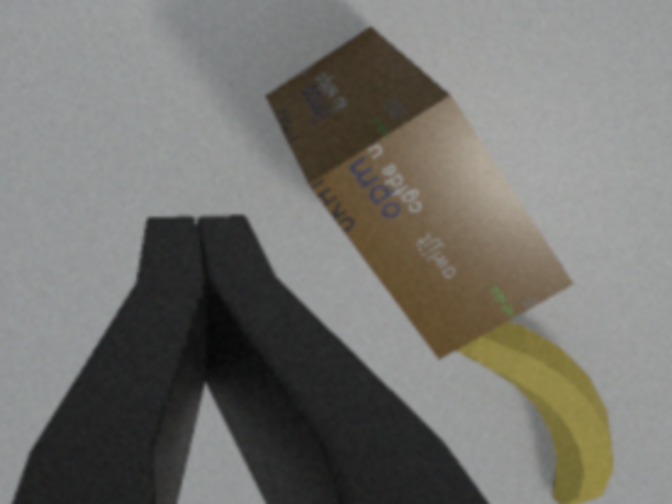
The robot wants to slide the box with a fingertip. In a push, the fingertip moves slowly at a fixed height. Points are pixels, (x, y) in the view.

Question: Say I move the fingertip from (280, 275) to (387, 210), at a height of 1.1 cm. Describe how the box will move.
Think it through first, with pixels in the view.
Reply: In the view, it goes mostly right.
The center of mass is at (402, 179). Projected to the push's height, it's at (378, 147).
The push's line passes below the center of mass.
Pushing right, below the center of mass, turns it counterclockwise.
Answer: It slides, and turns counterclockwise by about 35° (seen from above).
